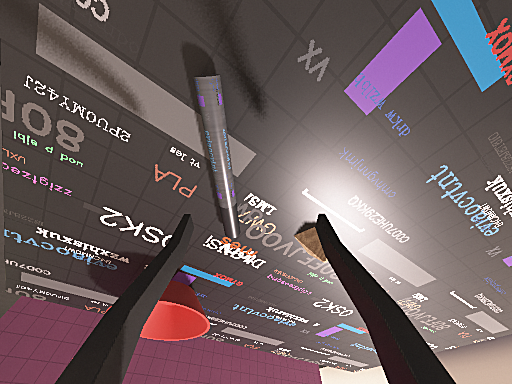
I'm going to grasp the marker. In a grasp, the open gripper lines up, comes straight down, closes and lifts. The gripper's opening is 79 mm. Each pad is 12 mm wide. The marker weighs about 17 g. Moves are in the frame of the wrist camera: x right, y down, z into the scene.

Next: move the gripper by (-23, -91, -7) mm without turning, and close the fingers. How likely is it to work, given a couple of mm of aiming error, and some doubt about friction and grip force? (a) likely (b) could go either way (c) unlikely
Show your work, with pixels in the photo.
Open fingertips: (151, 71) and (282, 71)
Their height above the table: 8 mm
Way in: clear.
The fingers overlap it by 8 mm from their tips.
Width at the pads: 15 mm
Once gripped, the pads press on it about 5° from head-on.
Weight: about 17 g
Center of mass: (223, 174), 69 mm horizontally from the middle of where it's gripped
The pads can hold that.
Answer: a
